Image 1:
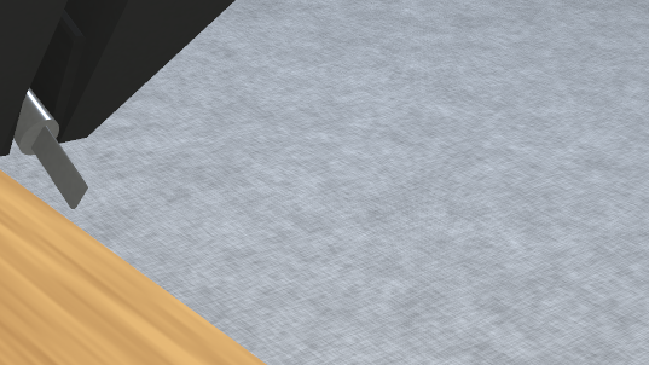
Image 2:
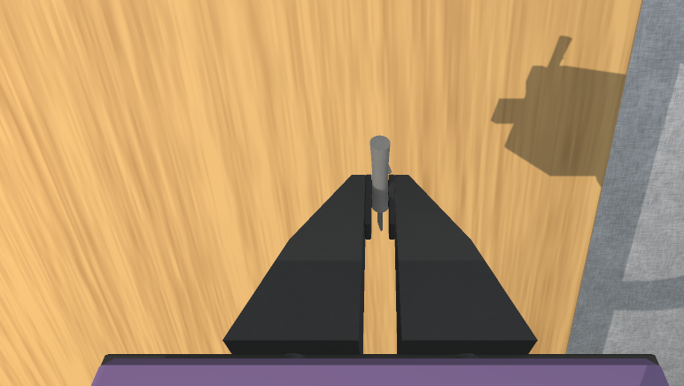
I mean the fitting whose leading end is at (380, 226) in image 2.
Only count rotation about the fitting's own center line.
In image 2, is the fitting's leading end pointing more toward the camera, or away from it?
away
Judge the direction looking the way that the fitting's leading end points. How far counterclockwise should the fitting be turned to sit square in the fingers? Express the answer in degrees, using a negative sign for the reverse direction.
-16
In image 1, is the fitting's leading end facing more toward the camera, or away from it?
toward
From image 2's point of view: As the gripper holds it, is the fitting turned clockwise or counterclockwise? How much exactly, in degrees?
counterclockwise, 16 deg
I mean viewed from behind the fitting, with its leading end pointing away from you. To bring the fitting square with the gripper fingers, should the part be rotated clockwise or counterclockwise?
clockwise
